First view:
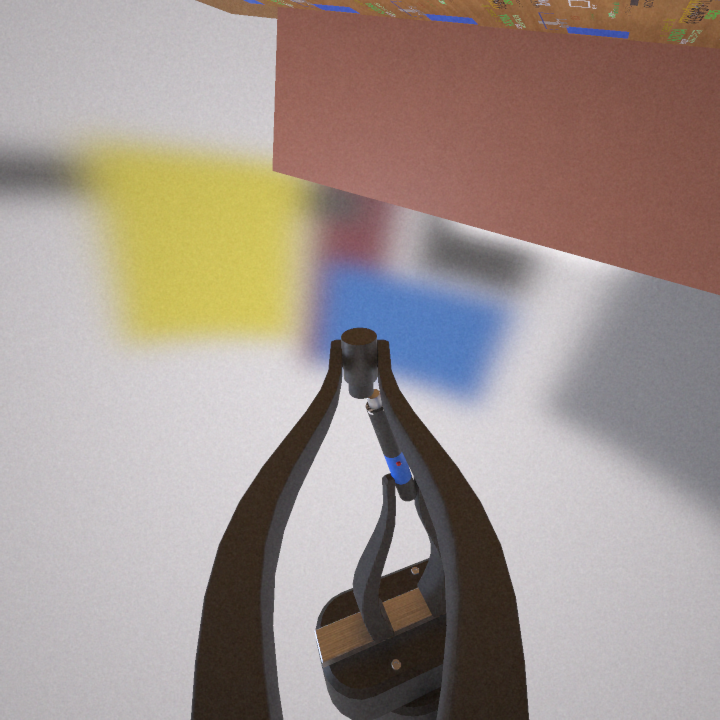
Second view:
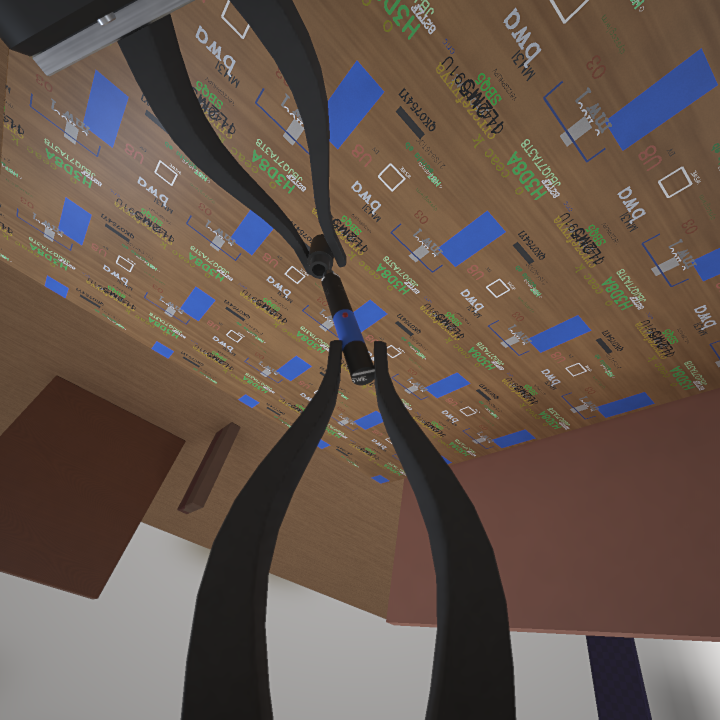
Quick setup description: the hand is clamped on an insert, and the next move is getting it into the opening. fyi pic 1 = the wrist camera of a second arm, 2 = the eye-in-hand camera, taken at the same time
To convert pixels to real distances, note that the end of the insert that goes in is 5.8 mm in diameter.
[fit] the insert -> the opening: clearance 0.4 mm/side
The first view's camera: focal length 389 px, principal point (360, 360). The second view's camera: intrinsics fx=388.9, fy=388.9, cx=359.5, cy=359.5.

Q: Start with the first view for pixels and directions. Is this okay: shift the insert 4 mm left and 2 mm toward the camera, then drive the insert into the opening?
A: Not yet. Swing the insert's rear end 14° left and 4° toward the camera, pivoting on its tip. Then make that move, and guide it straight in.
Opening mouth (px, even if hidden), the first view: (361, 391)
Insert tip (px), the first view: (372, 393)
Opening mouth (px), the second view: (319, 270)
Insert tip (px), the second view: (328, 274)
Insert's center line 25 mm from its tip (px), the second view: (339, 305)
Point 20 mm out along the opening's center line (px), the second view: (314, 294)
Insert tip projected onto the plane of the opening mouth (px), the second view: (329, 271)
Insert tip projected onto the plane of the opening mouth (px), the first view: (372, 387)
